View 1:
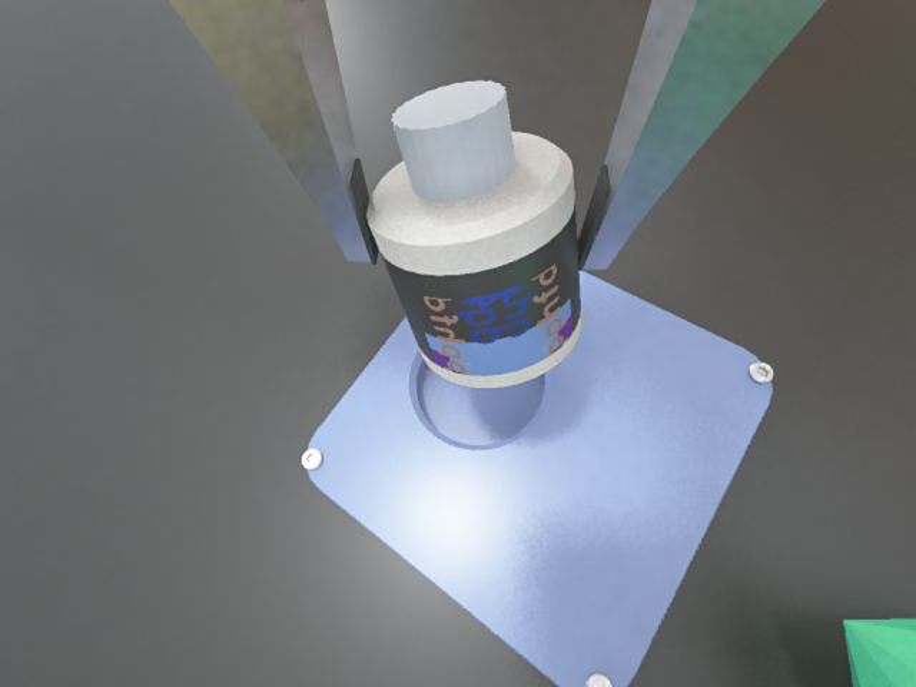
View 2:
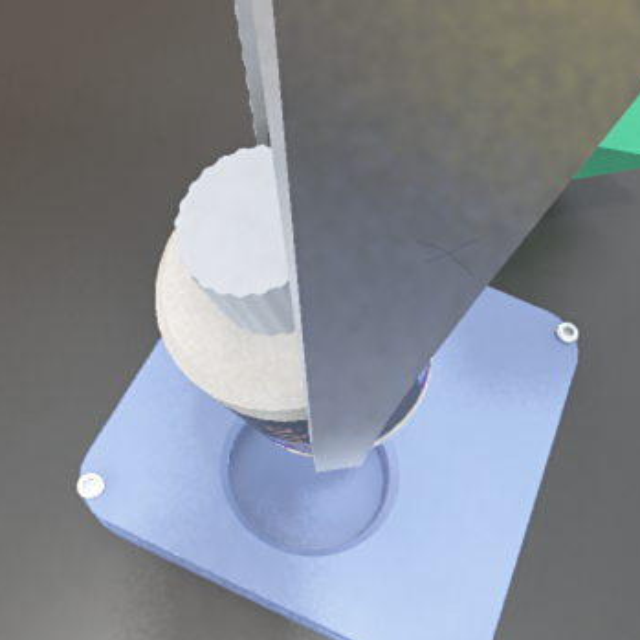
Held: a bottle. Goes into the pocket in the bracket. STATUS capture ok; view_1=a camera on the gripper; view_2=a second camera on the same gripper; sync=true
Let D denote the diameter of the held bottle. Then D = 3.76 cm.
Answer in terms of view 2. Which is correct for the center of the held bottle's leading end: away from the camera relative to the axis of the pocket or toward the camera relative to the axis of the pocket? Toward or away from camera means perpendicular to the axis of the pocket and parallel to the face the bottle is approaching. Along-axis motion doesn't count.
Away
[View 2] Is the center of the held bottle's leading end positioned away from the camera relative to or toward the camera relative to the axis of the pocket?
Away
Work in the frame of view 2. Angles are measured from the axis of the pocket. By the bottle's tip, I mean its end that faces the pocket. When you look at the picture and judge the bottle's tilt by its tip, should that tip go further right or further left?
The tip should go further left.
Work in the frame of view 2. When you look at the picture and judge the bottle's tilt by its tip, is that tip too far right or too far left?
The tip is too far right.
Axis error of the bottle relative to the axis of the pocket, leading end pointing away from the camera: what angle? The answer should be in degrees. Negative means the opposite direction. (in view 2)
15.6
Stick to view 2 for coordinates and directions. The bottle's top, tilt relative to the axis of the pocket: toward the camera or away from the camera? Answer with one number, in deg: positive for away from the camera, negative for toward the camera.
-15.6
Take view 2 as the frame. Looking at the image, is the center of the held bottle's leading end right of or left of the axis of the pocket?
Left
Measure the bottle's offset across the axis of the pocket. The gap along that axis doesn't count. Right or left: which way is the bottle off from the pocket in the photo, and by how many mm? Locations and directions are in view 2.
Left, 2.9 mm
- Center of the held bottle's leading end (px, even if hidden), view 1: (499, 330)
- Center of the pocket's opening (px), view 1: (478, 378)
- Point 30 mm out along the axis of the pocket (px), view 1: (467, 338)
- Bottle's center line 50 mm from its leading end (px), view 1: (448, 110)
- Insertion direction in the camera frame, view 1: [0.14, 0.40, 0.91]
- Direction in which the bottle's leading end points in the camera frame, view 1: [0.22, 0.69, 0.69]
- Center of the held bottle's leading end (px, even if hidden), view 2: (332, 363)
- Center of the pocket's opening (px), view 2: (310, 466)
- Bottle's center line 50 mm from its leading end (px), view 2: (253, 224)
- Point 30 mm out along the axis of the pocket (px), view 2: (329, 416)
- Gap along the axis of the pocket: 0.0363 m
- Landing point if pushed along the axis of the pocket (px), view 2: (309, 434)
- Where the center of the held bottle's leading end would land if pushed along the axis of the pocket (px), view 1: (505, 381)
